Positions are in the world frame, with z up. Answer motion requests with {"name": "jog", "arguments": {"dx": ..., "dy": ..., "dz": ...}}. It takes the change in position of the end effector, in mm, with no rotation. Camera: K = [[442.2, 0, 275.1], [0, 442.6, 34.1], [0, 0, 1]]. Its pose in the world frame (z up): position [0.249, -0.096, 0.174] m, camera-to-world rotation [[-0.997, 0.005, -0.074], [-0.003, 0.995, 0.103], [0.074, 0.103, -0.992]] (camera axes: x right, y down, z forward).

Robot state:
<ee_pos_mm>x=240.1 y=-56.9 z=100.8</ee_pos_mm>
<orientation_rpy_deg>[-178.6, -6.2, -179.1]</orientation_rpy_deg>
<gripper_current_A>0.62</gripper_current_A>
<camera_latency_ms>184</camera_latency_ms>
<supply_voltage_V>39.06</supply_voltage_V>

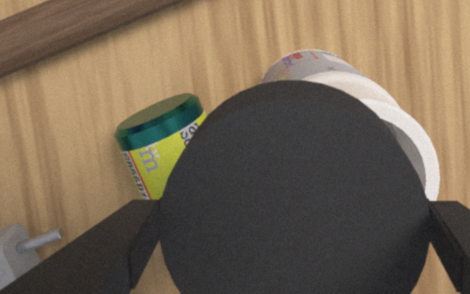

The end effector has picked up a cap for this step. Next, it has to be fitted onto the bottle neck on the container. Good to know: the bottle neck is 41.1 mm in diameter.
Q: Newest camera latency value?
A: 184 ms

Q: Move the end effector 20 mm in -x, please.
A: {"name": "jog", "arguments": {"dx": -20.0, "dy": 0.0, "dz": 0.0}}

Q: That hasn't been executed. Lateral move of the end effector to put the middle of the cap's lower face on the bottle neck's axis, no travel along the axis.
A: {"name": "jog", "arguments": {"dx": -17.1, "dy": 6.3, "dz": 0.0}}
